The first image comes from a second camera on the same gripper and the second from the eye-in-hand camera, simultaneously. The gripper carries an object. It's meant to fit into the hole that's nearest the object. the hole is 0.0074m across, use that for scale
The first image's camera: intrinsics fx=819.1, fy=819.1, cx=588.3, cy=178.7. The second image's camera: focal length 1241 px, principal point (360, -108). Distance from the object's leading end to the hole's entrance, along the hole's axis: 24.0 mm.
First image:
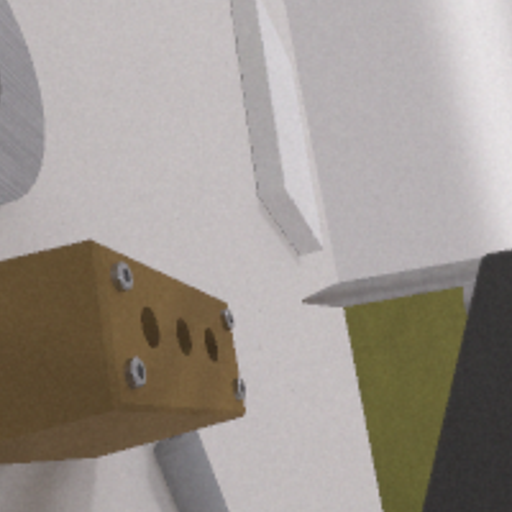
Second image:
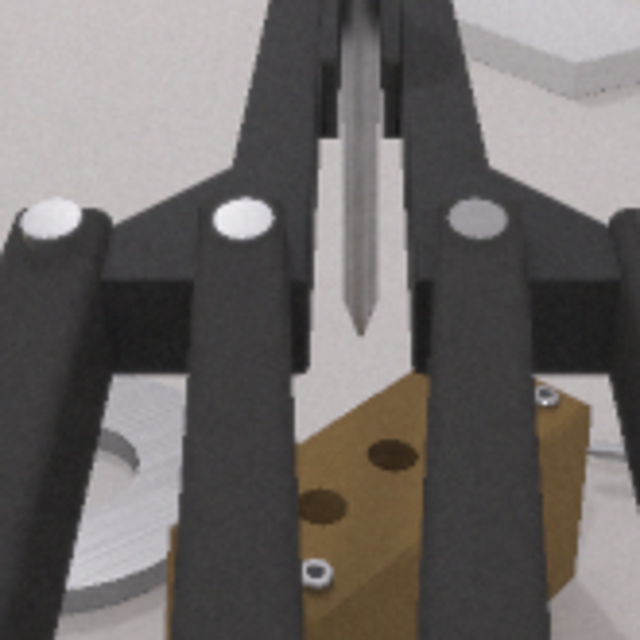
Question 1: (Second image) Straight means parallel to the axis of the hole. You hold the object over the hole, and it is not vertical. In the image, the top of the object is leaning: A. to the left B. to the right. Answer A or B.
A
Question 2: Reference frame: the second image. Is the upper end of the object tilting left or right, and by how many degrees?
Left, 3 degrees
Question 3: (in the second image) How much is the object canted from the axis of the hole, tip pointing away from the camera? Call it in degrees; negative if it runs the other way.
15
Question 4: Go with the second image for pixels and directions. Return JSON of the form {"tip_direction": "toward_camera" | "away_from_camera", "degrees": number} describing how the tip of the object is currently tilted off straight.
{"tip_direction": "away_from_camera", "degrees": 15}
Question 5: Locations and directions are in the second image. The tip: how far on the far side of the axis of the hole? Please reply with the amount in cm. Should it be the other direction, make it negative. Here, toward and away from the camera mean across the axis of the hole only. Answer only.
0.3
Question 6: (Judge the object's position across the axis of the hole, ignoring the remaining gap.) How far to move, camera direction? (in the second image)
3 mm toward the camera.
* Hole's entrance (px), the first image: (150, 327)
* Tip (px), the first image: (302, 301)
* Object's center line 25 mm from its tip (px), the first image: (436, 278)
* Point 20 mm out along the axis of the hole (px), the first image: (271, 296)
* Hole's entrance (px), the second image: (320, 506)
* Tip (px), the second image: (360, 336)
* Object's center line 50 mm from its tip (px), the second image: (360, 19)
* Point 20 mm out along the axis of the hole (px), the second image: (328, 373)
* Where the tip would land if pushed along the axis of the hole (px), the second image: (350, 495)
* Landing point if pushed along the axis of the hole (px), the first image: (162, 337)
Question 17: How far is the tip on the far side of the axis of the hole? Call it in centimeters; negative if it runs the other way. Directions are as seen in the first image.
0.4
